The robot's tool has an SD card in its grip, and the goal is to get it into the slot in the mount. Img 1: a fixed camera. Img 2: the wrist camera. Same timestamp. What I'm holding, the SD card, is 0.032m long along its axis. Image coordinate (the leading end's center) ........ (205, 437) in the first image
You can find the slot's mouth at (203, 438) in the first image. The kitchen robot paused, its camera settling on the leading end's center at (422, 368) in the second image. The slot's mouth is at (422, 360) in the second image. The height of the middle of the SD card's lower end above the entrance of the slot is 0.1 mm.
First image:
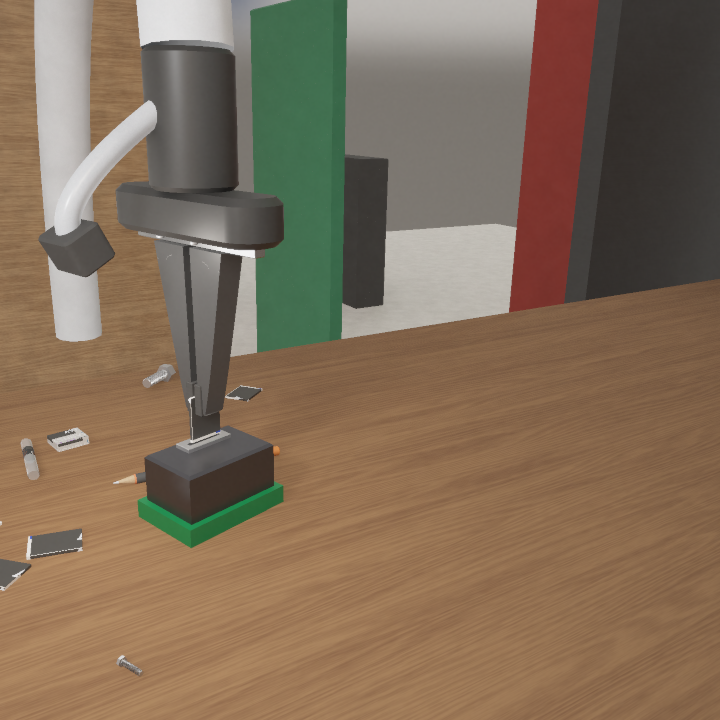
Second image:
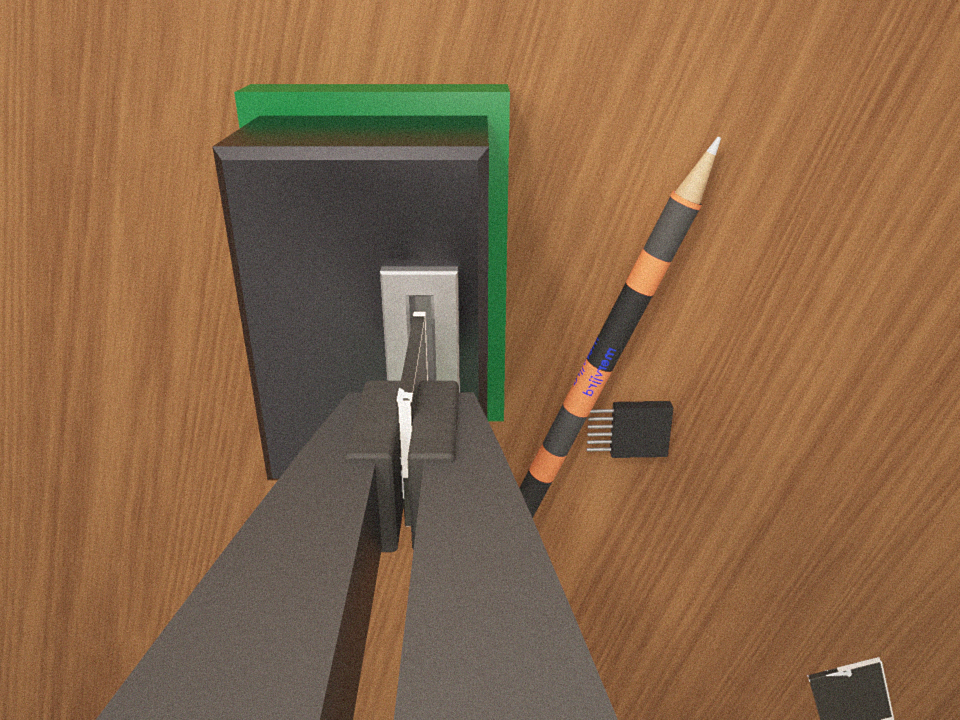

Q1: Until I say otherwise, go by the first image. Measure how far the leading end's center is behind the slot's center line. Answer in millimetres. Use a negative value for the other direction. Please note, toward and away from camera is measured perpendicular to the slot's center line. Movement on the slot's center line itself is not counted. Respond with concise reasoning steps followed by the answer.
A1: The first image: leading end at (205, 437), slot at (203, 438)
The second image: leading end at (422, 368), slot at (422, 360)
Let g be the gap along the axis, d the offset away from the first image's camera, and s the offset to the right in the first image
s ≈ 1.4 mm
In the first image it looks 0.5 mm out along the axis: 0.91 g + 0.41 d = 0.5
In the second image it looks 0.2 mm across the axis (right is positive): 0.88 d - 0.47 s = 0.2
Solving: g = 0.1 mm, d = 1.0 mm
Answer: 1.0
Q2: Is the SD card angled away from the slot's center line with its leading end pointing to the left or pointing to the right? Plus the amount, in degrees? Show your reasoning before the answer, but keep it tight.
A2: Leading end at (205, 437)
10 mm back along its center line: (205, 424)
If it were straight, that would be at (205, 424)
The difference has a component of 0.0 px to the right
At about 1.5 px/mm, that's 0.0 / 1.5 = 0.0 mm
Its back end leans asin(0.0 / 10) = 0° that way
Answer: 0 degrees
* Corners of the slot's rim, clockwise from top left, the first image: (186, 443), (216, 432), (220, 433), (190, 445)
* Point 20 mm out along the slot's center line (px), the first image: (202, 411)
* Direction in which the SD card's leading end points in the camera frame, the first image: [-0.02, 0.95, 0.31]
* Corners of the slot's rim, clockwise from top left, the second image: (408, 297), (430, 297), (434, 417), (414, 417)
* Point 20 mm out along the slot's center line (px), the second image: (414, 415)
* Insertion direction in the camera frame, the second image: [0.00, -0.47, 0.89]
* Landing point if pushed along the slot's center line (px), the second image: (422, 367)
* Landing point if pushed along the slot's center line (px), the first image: (205, 437)
